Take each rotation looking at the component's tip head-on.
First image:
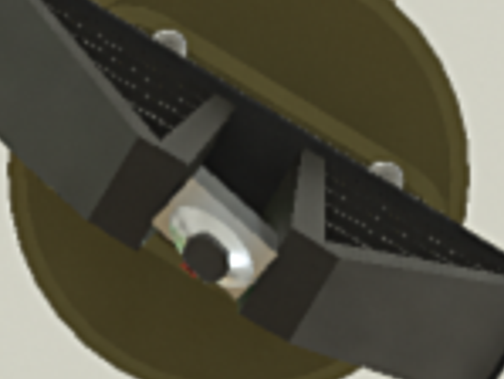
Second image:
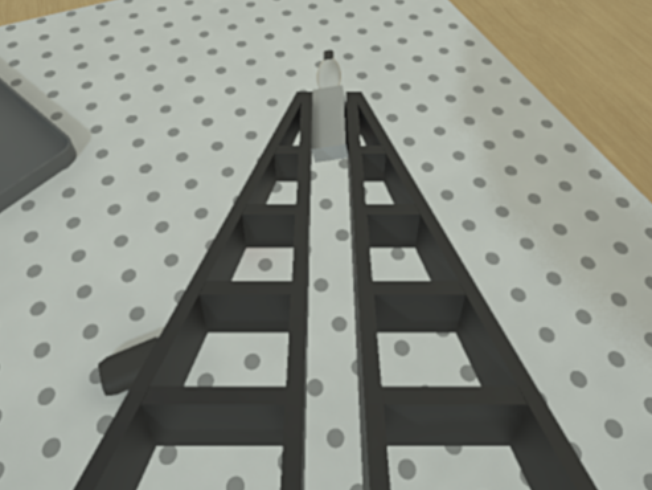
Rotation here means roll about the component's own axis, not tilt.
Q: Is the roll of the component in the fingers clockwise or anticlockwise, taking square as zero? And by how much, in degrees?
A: Clockwise, 11 degrees

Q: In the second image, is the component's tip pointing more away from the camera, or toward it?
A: Away
